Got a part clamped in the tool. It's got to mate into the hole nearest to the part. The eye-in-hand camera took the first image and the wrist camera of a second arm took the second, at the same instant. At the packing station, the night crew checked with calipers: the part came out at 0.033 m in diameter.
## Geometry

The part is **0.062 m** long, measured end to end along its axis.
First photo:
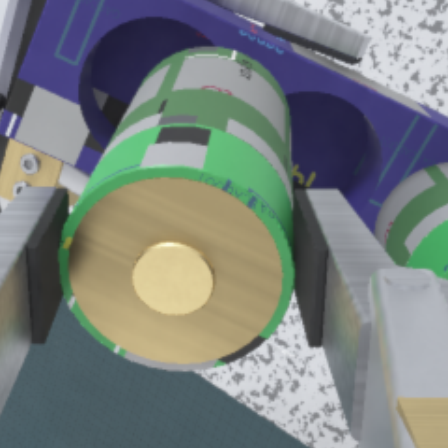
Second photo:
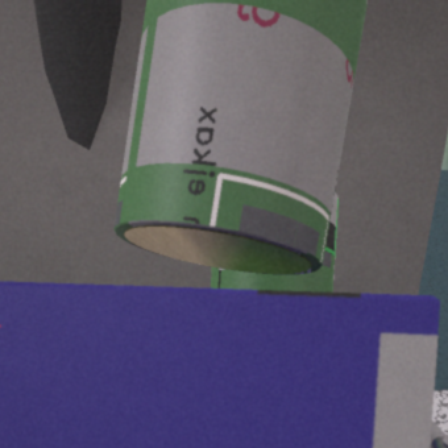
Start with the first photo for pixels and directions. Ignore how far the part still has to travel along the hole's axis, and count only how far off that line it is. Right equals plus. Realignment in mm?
-12.4 mm
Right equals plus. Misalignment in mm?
12.4 mm
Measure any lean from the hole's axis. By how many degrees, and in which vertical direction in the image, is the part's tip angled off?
5° up
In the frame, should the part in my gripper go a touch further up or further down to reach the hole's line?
up
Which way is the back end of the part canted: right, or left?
It's canted left.
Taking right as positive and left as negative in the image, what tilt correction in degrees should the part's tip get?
-4°
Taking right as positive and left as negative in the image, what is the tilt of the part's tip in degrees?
4°
